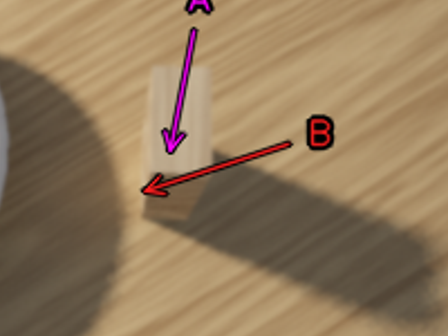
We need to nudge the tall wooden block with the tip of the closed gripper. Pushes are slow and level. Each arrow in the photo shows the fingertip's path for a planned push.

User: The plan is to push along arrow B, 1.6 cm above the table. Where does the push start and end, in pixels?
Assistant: From [289, 144] to [145, 190]

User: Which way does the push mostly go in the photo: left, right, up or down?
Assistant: left

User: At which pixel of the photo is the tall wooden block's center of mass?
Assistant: [171, 152]

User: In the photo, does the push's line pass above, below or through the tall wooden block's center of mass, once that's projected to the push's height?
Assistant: Below it

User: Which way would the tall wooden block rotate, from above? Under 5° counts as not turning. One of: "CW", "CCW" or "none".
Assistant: CW
